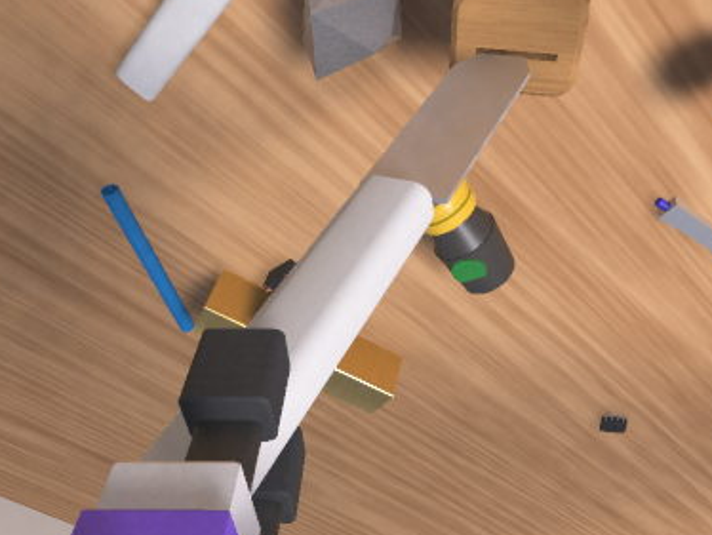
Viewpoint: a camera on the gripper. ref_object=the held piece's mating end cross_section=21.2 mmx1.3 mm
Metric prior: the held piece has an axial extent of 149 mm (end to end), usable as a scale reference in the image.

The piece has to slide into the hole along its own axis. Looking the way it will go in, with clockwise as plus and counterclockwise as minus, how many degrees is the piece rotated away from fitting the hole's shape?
-8°
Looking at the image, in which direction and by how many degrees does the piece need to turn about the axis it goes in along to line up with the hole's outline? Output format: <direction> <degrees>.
clockwise 8
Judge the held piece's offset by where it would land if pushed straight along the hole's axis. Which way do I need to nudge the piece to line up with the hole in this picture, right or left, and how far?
Right, 3.8 mm
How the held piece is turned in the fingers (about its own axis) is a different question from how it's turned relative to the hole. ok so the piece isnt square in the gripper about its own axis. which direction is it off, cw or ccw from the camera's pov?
ccw
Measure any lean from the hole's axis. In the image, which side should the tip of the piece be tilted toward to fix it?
Left
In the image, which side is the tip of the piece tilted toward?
Right
